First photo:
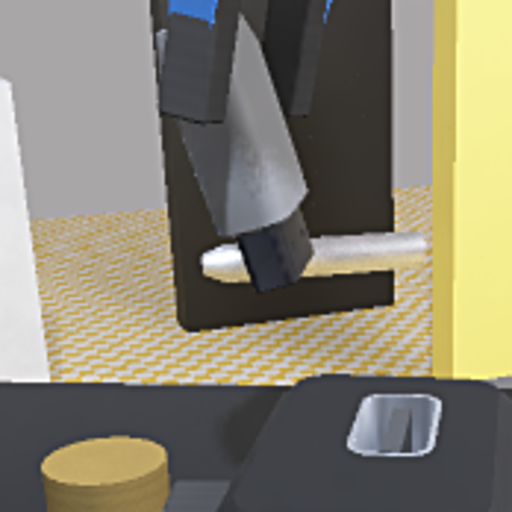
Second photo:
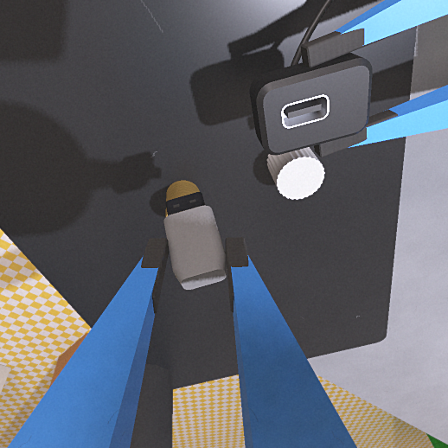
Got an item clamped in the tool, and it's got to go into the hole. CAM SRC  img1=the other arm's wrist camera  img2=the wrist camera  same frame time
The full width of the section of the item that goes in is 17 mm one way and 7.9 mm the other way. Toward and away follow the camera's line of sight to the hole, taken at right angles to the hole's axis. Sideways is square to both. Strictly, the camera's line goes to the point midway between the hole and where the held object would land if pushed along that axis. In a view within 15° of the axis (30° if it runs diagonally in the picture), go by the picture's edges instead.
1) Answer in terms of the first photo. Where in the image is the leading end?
(285, 272)
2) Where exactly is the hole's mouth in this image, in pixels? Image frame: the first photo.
(396, 423)
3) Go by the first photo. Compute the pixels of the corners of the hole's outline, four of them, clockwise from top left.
(370, 395), (437, 397), (426, 454), (349, 451)
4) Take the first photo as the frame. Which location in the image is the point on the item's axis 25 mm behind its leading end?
(233, 124)
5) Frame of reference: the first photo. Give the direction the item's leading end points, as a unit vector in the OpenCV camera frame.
[0.28, 0.86, 0.43]
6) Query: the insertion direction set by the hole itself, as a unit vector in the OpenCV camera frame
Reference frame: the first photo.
[0.00, 0.91, 0.41]
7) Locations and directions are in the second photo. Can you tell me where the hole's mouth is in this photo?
(305, 112)
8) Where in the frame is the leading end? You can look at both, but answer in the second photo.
(184, 201)
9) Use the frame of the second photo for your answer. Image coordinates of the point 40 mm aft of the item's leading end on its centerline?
(203, 277)
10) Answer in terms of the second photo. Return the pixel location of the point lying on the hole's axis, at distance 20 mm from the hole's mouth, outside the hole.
(323, 130)
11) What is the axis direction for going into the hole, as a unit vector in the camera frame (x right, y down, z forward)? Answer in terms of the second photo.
[-0.10, -0.62, 0.78]
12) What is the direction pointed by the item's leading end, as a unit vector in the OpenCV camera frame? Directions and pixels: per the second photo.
[-0.22, -0.78, 0.58]
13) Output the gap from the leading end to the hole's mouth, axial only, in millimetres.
2.6 mm
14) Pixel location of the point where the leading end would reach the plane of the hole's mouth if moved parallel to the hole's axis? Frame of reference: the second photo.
(184, 198)
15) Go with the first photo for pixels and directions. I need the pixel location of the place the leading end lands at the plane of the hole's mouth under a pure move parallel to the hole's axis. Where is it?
(286, 287)
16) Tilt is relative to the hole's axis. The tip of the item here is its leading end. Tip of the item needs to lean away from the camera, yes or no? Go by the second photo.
Yes
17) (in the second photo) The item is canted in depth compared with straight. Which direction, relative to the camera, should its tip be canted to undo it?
Away from the camera
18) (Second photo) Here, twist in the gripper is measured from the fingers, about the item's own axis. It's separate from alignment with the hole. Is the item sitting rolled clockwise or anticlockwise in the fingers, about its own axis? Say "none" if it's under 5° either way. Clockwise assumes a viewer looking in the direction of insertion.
Anticlockwise
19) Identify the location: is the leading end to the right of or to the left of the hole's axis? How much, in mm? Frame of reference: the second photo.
Left, 60.8 mm
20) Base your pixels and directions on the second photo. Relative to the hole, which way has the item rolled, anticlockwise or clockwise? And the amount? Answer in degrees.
Clockwise, 1°
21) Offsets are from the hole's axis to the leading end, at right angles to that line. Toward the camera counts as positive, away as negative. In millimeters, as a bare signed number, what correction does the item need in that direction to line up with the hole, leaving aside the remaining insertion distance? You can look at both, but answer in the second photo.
15.1
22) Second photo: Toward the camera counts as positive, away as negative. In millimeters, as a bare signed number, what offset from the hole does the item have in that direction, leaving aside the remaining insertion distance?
-15.1
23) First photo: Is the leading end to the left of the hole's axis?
Yes
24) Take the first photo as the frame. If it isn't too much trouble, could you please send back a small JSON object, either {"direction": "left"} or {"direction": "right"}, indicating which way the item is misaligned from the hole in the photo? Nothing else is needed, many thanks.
{"direction": "left"}
